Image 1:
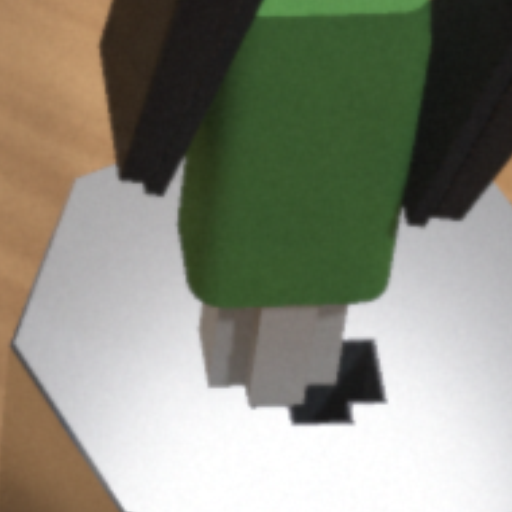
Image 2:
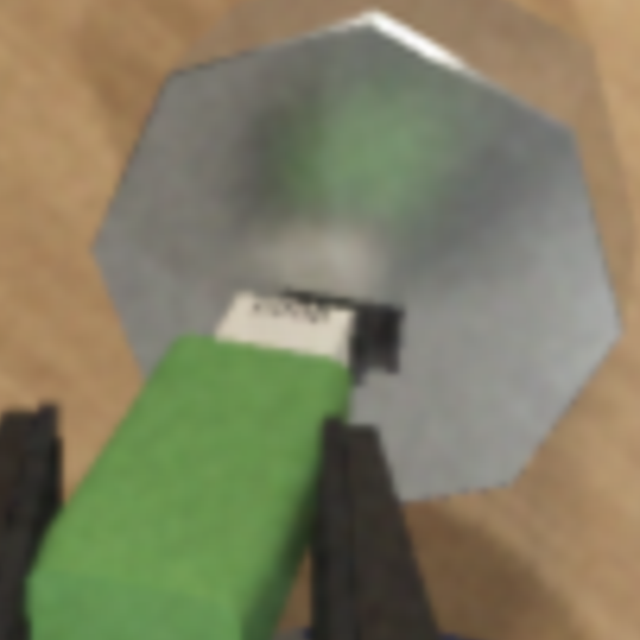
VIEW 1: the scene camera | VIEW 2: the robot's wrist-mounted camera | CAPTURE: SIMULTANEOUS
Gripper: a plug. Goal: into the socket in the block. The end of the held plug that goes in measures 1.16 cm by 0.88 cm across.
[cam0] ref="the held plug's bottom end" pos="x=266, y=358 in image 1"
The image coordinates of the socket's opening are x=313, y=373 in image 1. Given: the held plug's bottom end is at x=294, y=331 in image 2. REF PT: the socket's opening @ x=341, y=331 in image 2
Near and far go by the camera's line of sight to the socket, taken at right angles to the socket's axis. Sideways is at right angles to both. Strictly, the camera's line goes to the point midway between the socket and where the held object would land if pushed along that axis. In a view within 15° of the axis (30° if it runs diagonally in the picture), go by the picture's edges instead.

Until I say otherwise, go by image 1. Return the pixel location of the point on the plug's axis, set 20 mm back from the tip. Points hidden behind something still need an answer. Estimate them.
x=287, y=219
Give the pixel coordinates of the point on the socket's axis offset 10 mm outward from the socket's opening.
x=324, y=305
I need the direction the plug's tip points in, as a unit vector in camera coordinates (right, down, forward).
[0.02, 0.72, 0.70]
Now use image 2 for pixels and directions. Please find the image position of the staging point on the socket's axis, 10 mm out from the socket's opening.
x=320, y=376
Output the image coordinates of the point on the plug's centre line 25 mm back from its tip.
x=230, y=453
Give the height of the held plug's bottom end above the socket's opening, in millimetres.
2.1
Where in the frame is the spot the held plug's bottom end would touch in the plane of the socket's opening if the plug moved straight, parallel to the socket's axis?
x=299, y=322
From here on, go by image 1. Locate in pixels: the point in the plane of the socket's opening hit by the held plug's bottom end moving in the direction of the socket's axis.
x=264, y=372
